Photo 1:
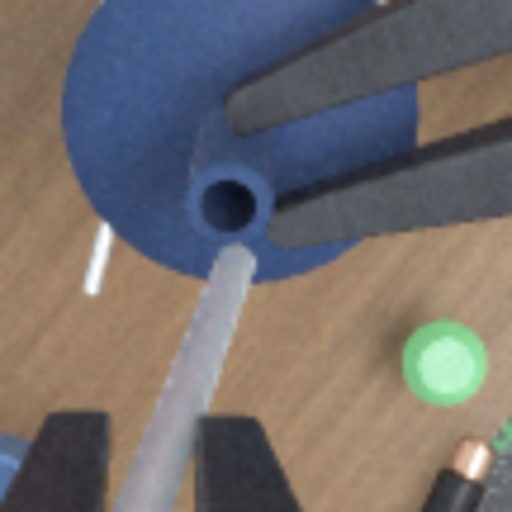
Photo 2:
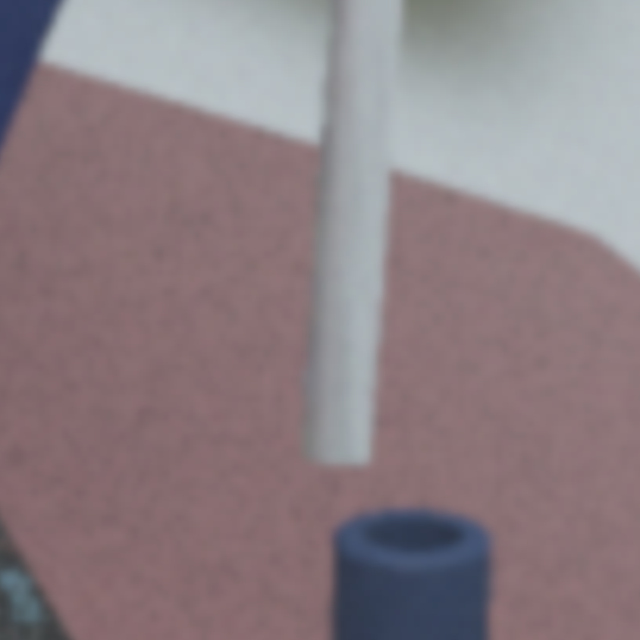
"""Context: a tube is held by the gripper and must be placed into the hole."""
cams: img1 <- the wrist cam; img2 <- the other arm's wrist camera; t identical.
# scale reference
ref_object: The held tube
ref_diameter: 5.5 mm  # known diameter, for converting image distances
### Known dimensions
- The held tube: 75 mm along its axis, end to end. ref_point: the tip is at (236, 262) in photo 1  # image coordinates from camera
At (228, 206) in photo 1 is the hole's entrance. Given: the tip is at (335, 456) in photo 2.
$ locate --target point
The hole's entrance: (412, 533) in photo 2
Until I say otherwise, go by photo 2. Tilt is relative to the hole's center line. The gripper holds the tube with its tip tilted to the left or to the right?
The tip is tilted to the left.
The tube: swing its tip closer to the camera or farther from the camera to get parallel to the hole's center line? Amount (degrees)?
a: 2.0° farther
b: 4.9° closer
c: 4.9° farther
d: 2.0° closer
c
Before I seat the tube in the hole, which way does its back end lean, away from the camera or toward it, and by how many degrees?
Away from the camera, by 4.9 degrees.
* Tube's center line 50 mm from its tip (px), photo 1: (171, 435)
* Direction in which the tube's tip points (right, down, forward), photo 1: [0.18, -0.36, 0.91]
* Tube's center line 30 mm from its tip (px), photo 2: (360, 74)
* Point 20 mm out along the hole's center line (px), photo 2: (419, 287)
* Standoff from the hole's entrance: 6.1 mm
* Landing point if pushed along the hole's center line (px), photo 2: (334, 528)
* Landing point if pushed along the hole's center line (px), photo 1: (237, 246)
